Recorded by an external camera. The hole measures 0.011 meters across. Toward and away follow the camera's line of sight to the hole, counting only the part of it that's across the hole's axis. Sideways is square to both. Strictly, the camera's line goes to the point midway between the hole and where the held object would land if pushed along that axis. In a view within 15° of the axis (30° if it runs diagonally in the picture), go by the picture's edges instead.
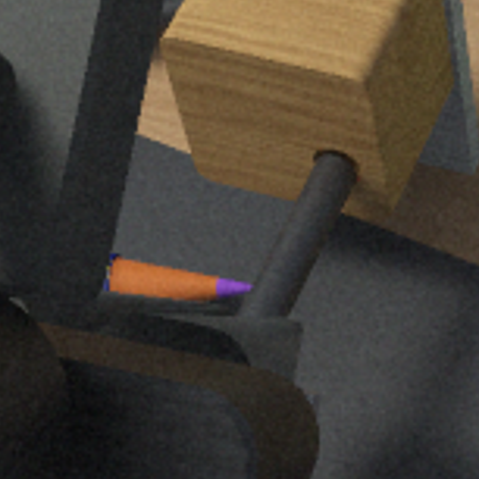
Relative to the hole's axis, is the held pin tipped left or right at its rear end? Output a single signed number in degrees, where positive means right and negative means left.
0
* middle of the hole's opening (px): (338, 166)
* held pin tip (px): (338, 167)
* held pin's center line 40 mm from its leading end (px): (271, 298)
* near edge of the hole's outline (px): (343, 154)
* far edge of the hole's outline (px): (332, 177)
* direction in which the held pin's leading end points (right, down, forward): [0.30, -0.77, 0.56]
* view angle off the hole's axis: 57°
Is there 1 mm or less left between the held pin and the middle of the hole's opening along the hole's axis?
yes
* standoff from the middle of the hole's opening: 0.2 mm
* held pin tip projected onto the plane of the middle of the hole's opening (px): (338, 166)
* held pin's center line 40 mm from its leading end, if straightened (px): (272, 298)
